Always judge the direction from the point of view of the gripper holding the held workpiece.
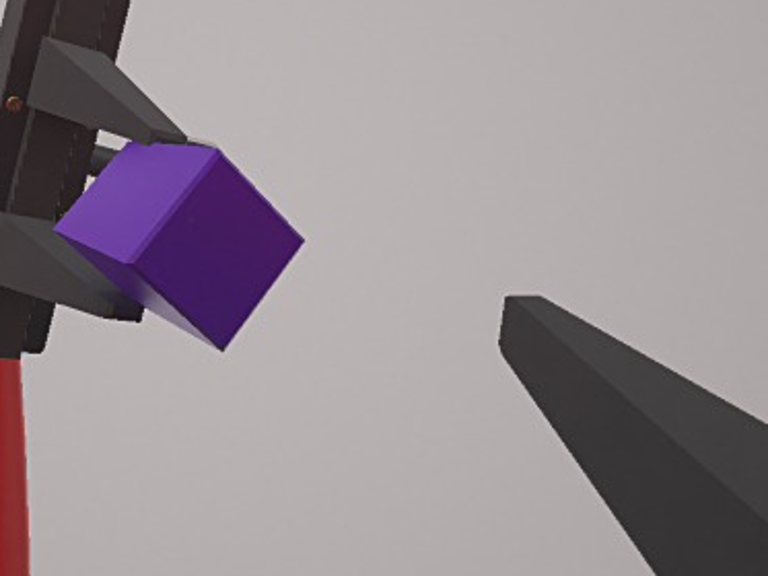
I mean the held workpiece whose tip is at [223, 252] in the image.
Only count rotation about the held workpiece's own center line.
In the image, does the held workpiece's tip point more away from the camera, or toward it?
Toward
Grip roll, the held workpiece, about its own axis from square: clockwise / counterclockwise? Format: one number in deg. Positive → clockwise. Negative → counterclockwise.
-30
